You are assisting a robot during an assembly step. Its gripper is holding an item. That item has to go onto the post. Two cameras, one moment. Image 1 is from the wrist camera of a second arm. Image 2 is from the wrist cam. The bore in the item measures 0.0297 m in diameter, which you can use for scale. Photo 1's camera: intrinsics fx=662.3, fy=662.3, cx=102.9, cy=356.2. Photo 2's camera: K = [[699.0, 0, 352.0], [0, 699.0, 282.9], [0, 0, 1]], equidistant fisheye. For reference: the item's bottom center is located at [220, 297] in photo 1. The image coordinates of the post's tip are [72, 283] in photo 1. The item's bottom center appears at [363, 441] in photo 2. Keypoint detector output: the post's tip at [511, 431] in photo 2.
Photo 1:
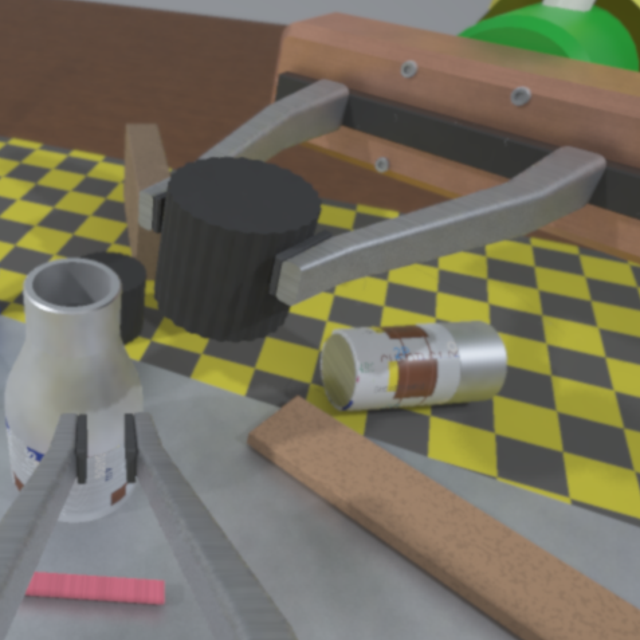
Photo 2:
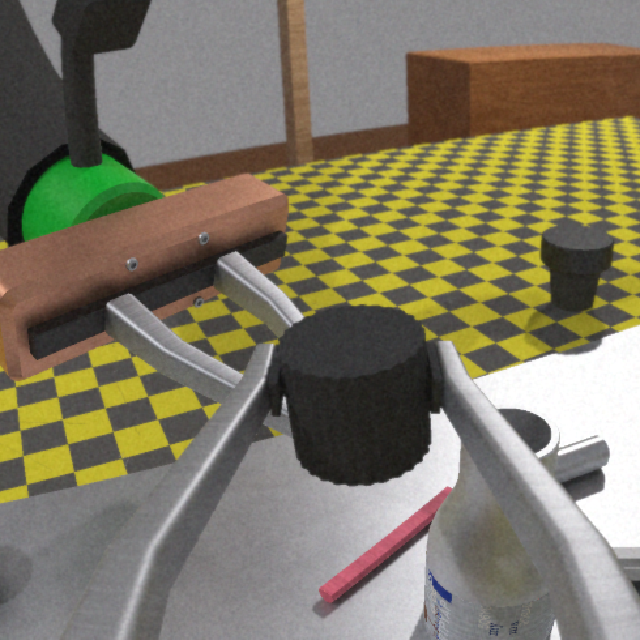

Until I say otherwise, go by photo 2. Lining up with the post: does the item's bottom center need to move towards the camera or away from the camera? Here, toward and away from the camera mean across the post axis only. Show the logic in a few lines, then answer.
Photo 2: bottom at [363, 441], post at [511, 431]
Photo 1: bottom at [220, 297], post at [72, 283]
Let g be the gap along the axis, d the offset away from photo 2's camera, and s the offset to the right in photo 2
s ≈ -39.3 mm
In photo 2 it looks -6.2 mm out along the axis: 0.81 g + 0.59 d + 0.07 s = -6.2
In photo 1 it looks -3.9 mm out along the axis: 0.83 g - 0.28 d + 0.48 s = -3.9
Solving: g = 11.0 mm, d = -20.9 mm
Answer: Away

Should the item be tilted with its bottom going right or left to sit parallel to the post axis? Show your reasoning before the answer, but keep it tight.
Bottom at [363, 441]
30 mm back along its center line: [350, 338]
If it were straight, that would be at [358, 337]
The difference has a component of 7.9 px left
At about 4.32 px/mm, that's 7.9 / 4.32 = 1.8 mm
Its upper end leans asin(1.8 / 30) = 3° that way, so its bottom points right
Answer: Left
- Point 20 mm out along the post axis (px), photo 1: [71, 221]
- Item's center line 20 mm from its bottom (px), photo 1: [235, 230]
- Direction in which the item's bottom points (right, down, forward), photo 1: [-0.06, 0.73, 0.68]
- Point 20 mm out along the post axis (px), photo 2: [516, 371]
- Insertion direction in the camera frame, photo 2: [0.04, 0.91, 0.41]
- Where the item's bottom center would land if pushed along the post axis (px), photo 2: [364, 475]
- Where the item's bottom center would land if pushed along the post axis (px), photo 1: [215, 331]

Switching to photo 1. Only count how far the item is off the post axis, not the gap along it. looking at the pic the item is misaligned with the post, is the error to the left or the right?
to the right

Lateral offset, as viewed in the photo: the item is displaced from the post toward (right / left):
Right

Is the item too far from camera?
No

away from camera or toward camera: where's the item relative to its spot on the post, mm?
toward camera, 18.5 mm
